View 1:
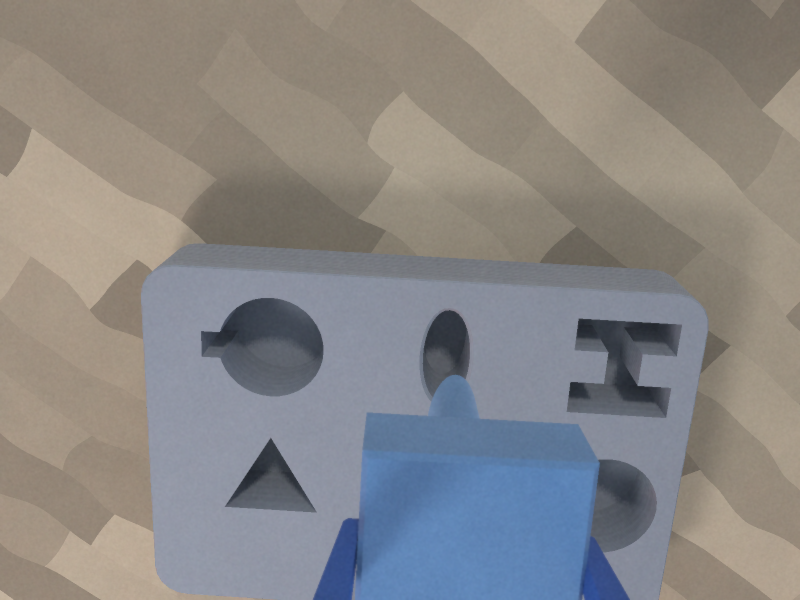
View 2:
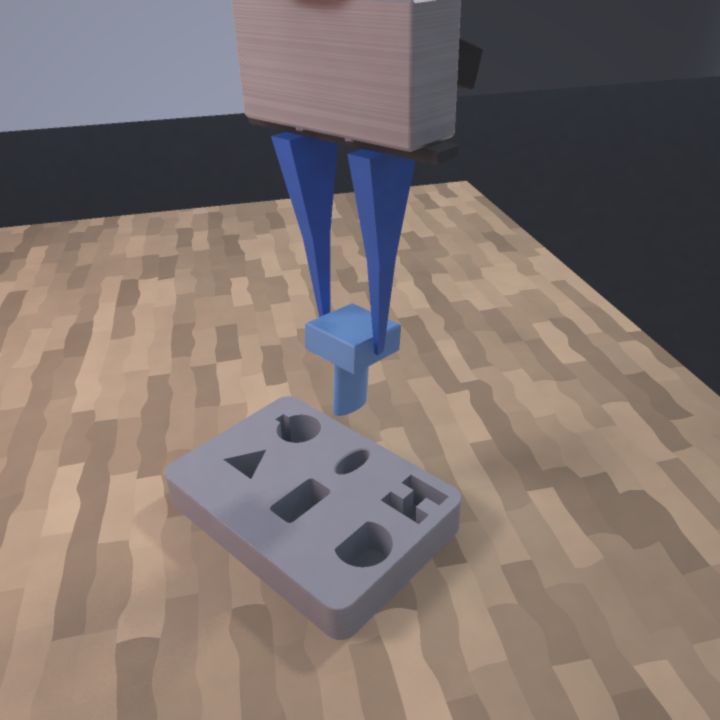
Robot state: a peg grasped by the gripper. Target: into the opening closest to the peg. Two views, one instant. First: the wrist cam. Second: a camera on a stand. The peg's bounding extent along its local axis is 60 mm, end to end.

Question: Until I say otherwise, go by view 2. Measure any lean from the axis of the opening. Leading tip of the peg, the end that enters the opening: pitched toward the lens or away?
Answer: Toward the lens
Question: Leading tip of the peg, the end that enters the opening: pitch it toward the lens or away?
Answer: Away
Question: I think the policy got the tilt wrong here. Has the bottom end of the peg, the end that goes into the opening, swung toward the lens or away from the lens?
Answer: toward
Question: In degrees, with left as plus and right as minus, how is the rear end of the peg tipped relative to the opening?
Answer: -4.0°
